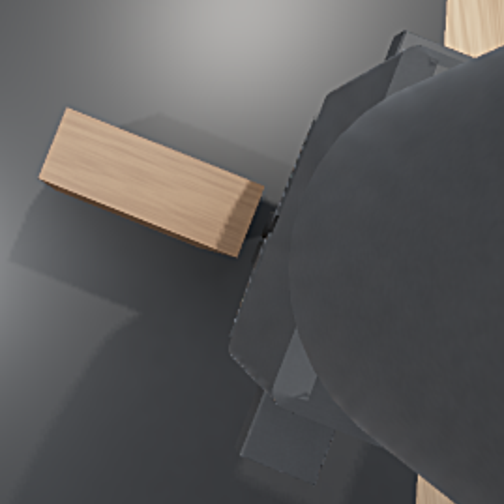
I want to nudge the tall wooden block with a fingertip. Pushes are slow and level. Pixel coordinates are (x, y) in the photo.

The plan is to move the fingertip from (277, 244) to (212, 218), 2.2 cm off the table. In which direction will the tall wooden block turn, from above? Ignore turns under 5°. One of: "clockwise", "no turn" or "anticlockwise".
no turn
